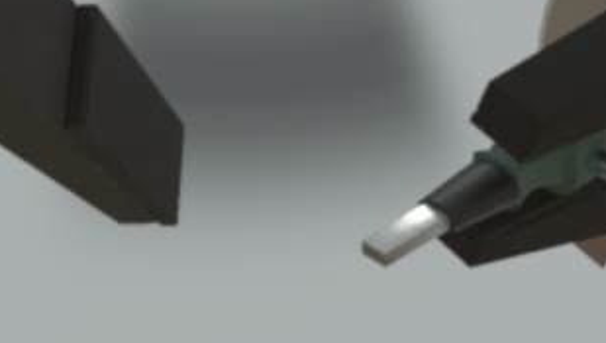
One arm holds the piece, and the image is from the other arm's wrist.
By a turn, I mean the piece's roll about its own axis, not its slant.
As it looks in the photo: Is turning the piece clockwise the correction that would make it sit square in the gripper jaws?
yes
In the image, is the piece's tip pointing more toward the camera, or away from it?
toward
